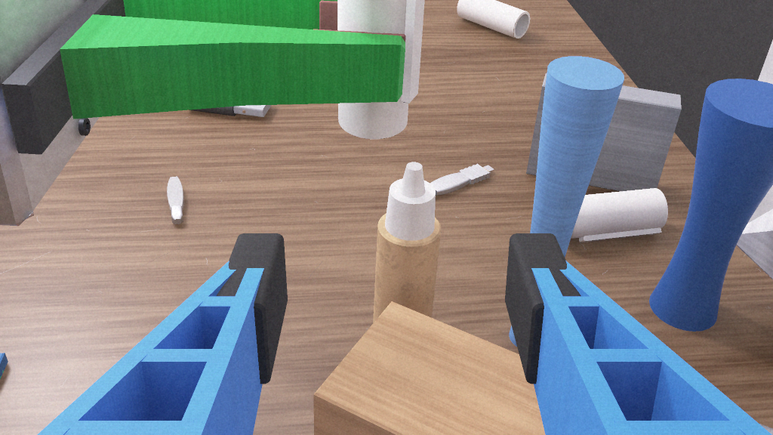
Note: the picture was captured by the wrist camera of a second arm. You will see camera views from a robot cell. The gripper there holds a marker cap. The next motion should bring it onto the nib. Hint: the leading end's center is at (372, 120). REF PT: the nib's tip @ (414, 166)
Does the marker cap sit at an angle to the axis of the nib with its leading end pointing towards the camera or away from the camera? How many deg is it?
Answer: away, 3°
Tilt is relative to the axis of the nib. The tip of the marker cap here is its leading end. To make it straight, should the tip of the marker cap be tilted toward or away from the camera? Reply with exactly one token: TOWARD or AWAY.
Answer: TOWARD
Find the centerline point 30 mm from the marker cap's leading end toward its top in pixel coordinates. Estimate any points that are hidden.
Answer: (375, 25)
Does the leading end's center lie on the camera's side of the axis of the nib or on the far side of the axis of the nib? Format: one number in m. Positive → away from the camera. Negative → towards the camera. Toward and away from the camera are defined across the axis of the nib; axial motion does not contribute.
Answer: +0.0046
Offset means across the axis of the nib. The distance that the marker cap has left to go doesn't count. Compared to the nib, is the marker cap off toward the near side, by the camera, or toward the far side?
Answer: Toward the far side, 4.6 mm.
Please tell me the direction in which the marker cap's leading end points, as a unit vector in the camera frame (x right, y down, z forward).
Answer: [-0.03, 0.77, 0.64]
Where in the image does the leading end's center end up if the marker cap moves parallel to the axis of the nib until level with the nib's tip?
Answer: (371, 155)
